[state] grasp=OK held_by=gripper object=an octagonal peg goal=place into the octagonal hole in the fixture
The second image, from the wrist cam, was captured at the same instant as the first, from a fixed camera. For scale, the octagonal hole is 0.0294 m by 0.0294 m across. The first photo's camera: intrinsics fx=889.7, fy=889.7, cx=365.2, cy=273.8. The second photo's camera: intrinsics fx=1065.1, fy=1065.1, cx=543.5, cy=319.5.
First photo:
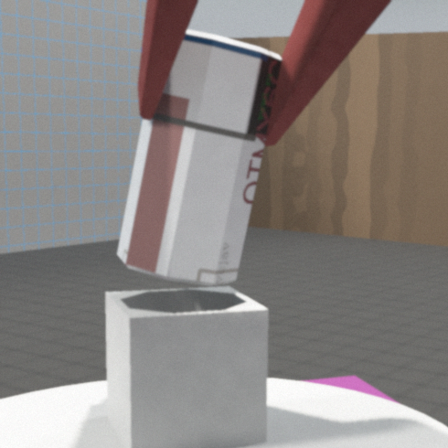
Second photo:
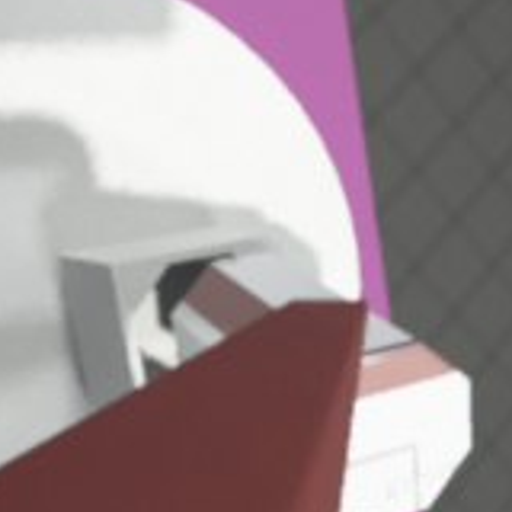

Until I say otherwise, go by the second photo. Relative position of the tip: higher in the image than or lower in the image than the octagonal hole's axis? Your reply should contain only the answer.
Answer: Higher
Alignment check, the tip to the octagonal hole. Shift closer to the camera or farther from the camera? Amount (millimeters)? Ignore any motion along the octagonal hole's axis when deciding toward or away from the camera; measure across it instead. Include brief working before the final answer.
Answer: The second photo: tip at (247, 326), octagonal hole at (214, 332)
The first photo: tip at (176, 270), octagonal hole at (184, 300)
Let g be the gap along the axis, d the offset away from the second photo's camera, and s the offset downward in the second photo
s ≈ -2.8 mm
In the second photo it looks 5.5 mm out along the axis: 0.39 g + 0.92 d + 0.02 s = 5.5
In the first photo it looks 7.5 mm out along the axis: 0.98 g + 0.19 d - 0.05 s = 7.5
Solving: g = 6.9 mm, d = 3.1 mm
=> Closer, 3.1 mm
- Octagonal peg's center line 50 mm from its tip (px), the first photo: (215, 74)
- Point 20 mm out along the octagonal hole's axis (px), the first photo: (183, 221)
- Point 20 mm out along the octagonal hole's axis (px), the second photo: (257, 344)
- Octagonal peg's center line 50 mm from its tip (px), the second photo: (368, 421)
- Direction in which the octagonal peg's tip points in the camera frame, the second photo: [-0.59, -0.29, 0.76]
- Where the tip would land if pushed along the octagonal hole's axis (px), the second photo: (232, 322)
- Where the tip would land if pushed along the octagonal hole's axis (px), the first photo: (176, 297)
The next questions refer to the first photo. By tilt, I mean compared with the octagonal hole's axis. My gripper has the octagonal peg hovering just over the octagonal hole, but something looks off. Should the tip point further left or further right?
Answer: Further right.
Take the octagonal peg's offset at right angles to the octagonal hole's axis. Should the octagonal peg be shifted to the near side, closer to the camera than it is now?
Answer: Yes
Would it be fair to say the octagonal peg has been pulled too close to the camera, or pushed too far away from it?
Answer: pushed
